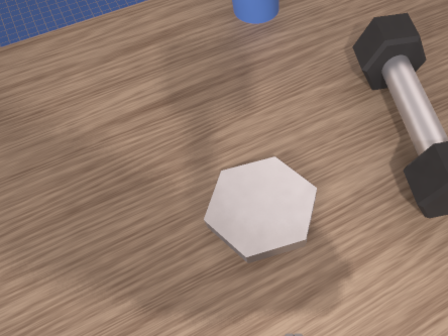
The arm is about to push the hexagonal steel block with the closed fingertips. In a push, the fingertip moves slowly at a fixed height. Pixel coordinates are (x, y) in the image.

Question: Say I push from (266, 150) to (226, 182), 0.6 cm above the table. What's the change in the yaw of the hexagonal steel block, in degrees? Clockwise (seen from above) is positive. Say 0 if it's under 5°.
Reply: -19
